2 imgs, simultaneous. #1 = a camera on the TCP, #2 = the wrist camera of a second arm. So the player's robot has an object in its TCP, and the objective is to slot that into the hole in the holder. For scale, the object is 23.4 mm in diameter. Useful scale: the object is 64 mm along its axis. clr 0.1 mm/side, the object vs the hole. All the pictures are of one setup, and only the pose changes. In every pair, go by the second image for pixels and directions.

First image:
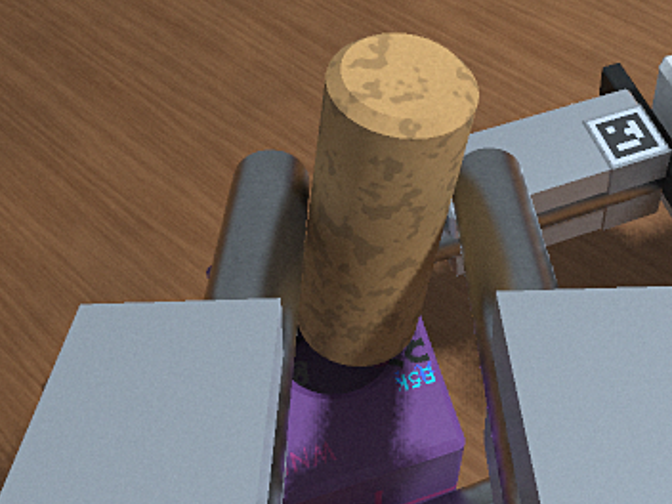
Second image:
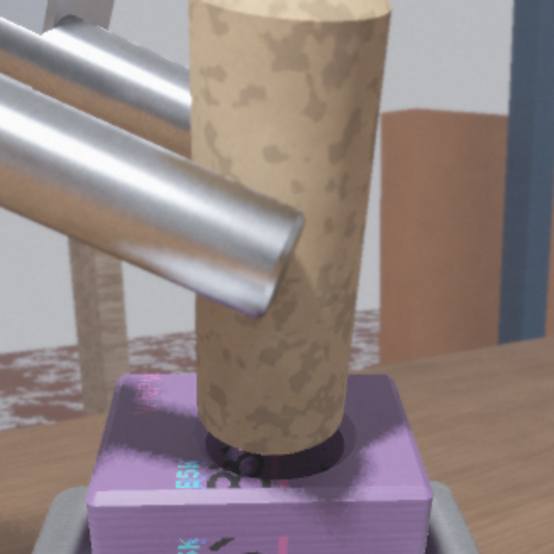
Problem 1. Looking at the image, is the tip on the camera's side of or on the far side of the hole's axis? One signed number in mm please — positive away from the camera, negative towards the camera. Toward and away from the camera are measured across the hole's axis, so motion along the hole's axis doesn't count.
-3.9
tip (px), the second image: (270, 415)
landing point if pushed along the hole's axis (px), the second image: (269, 444)

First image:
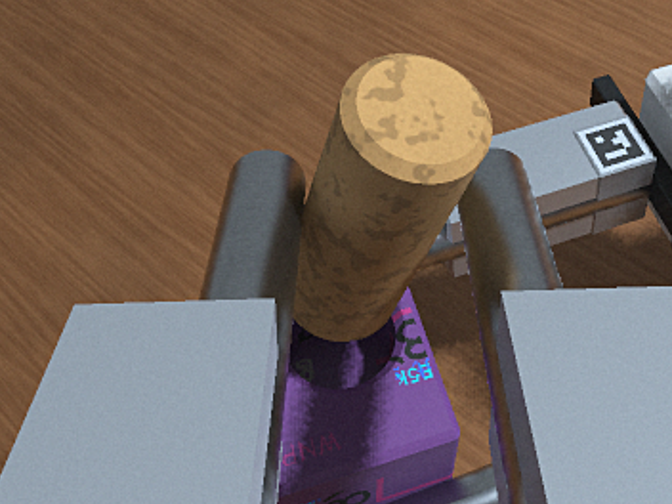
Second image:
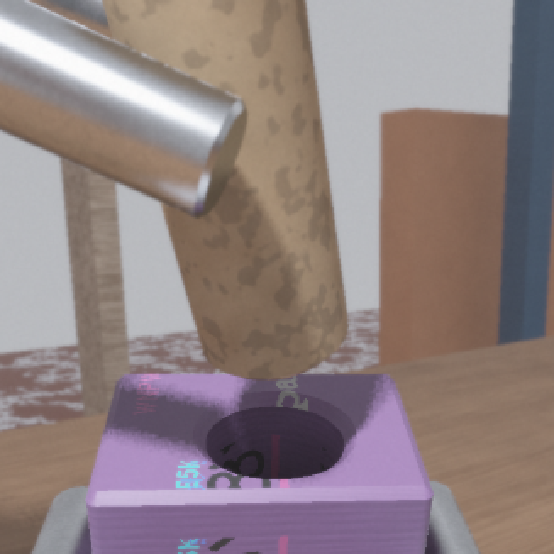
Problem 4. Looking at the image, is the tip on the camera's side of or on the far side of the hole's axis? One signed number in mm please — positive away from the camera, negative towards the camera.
0.1
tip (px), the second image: (277, 342)
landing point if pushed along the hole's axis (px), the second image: (275, 431)

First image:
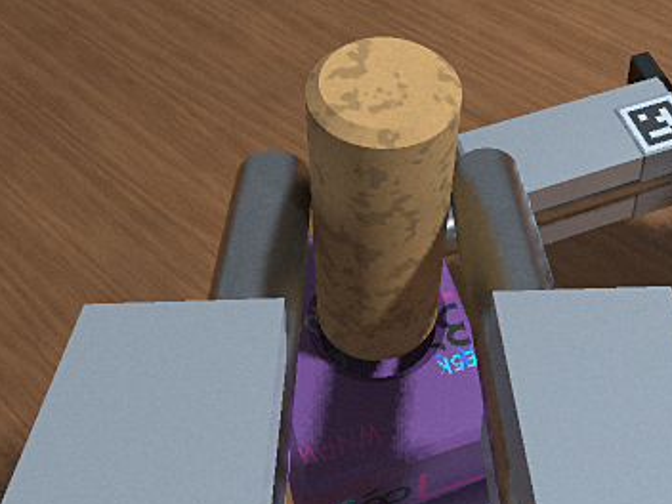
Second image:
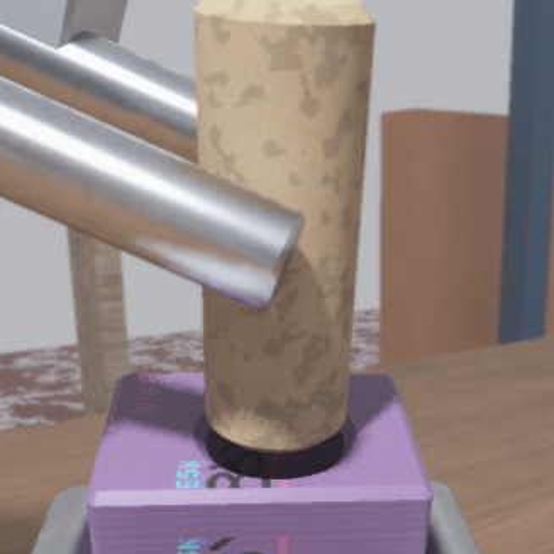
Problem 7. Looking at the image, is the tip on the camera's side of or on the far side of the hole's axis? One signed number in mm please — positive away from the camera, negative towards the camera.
0.0
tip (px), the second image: (276, 420)
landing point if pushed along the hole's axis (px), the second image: (275, 431)

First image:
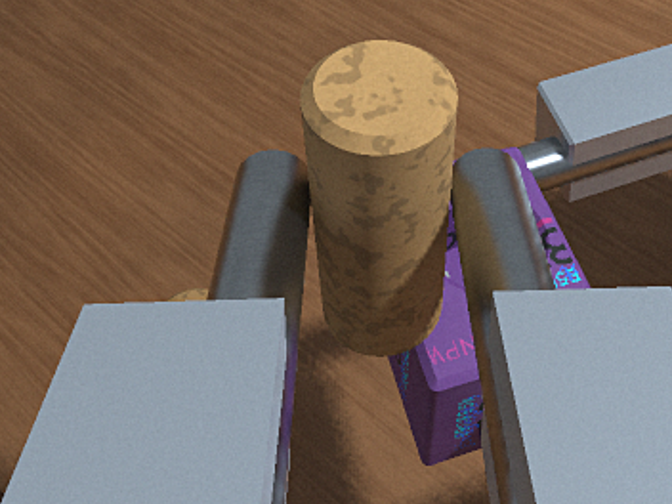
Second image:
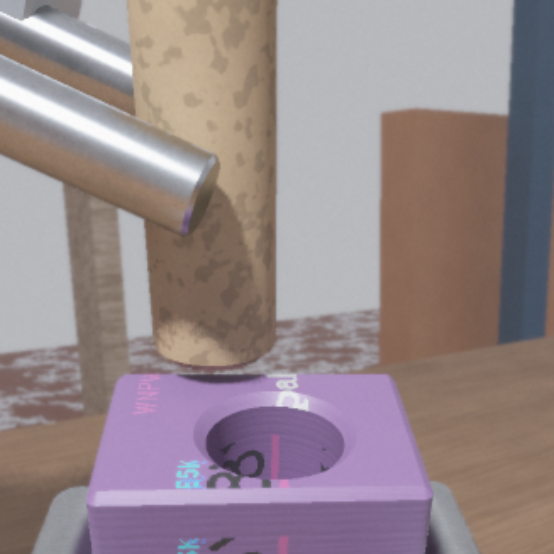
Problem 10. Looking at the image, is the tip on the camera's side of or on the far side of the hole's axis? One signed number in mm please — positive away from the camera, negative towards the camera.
26.1
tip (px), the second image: (215, 348)
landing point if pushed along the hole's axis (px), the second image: (215, 360)

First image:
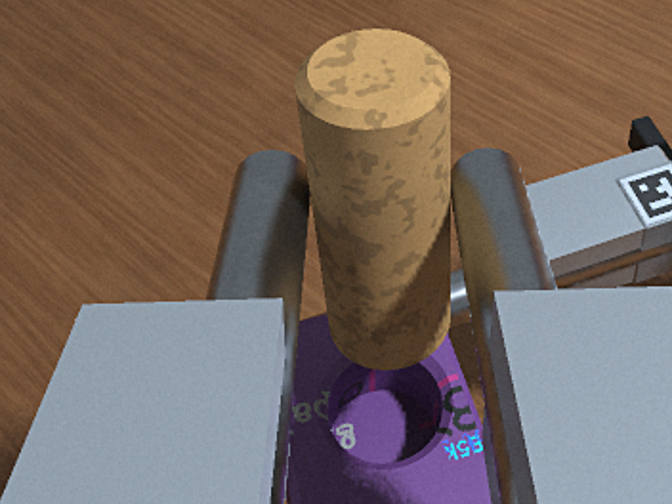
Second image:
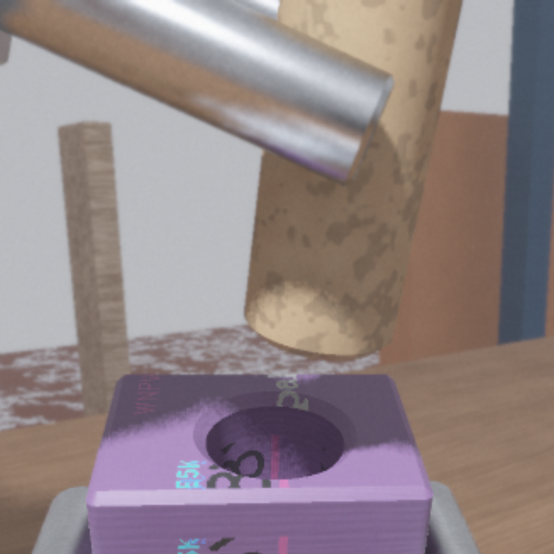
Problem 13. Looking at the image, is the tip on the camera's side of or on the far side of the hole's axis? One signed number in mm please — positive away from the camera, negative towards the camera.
-1.8
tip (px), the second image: (317, 334)
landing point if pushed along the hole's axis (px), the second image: (311, 438)
